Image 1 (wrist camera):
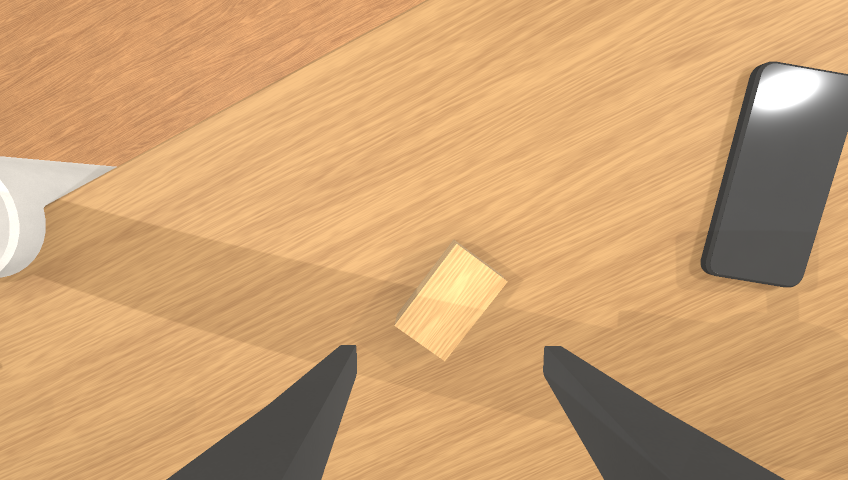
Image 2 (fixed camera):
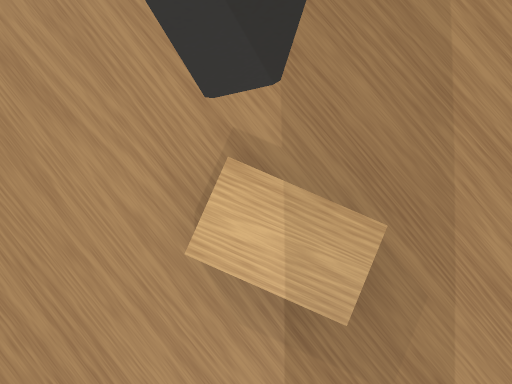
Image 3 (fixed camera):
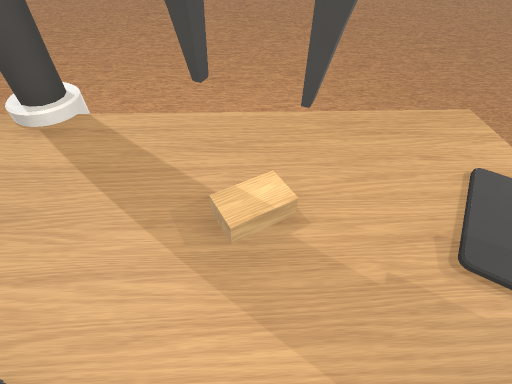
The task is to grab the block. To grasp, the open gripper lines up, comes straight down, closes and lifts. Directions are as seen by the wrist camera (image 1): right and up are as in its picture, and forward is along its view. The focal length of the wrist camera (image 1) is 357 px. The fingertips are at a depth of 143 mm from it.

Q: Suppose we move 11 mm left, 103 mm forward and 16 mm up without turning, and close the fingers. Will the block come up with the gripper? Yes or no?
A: No
